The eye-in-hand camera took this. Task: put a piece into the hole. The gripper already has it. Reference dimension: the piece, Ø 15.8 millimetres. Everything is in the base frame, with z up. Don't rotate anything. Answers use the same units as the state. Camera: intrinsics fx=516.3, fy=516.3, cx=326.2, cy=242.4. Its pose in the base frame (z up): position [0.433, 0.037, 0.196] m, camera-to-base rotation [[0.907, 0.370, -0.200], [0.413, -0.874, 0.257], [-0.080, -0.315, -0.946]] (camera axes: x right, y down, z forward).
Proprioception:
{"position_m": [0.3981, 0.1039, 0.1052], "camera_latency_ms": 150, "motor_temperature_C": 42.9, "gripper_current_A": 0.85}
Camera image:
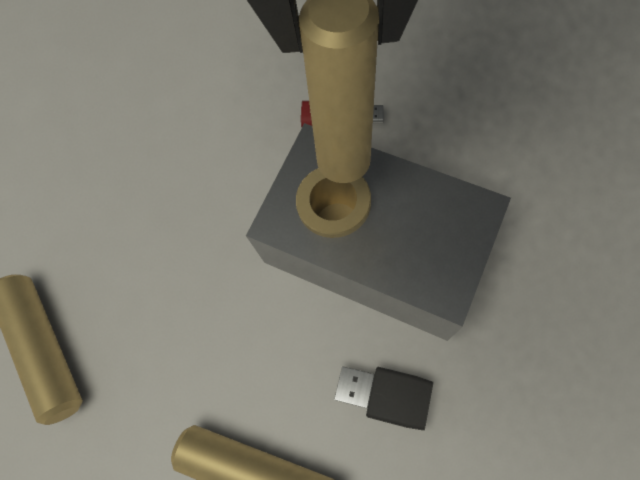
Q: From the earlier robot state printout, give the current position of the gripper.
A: [0.3981, 0.1039, 0.1052]
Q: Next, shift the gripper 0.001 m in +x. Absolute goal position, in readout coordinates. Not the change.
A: [0.3991, 0.1039, 0.1052]
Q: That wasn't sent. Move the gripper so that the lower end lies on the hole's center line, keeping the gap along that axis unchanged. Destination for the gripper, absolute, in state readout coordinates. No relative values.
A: [0.3950, 0.0997, 0.1052]
